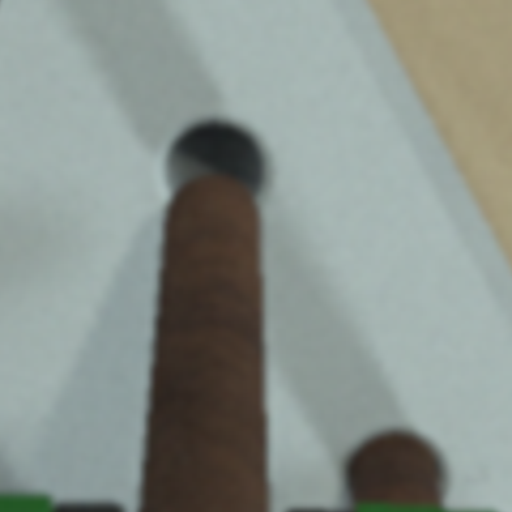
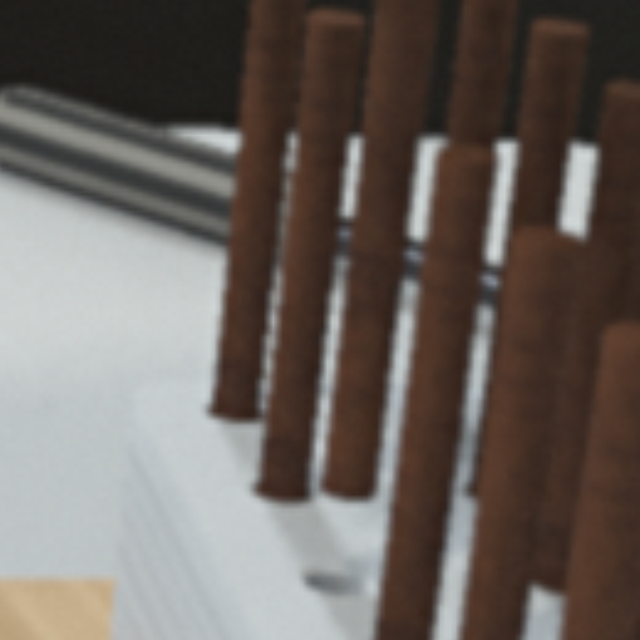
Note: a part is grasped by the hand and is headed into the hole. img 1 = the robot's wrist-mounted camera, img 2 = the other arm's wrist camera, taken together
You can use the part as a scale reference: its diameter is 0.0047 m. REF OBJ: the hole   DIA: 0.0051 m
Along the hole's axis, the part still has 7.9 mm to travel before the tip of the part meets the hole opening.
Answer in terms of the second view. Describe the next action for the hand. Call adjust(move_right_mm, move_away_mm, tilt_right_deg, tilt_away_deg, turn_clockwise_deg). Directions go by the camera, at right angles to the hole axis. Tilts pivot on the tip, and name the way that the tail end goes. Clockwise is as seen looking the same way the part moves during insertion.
adjust(-0.1, -0.1, 0, 0, 0)
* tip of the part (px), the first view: (212, 222)
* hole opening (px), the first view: (214, 172)
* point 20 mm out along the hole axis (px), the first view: (210, 306)
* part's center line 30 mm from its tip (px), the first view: (205, 474)
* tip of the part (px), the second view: (348, 491)
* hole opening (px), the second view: (336, 580)
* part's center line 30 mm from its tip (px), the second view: (392, 130)
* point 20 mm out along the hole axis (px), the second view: (365, 349)
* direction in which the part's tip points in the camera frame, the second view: [-0.09, 0.91, 0.40]
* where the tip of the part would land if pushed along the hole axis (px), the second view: (337, 580)
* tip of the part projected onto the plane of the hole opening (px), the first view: (213, 174)
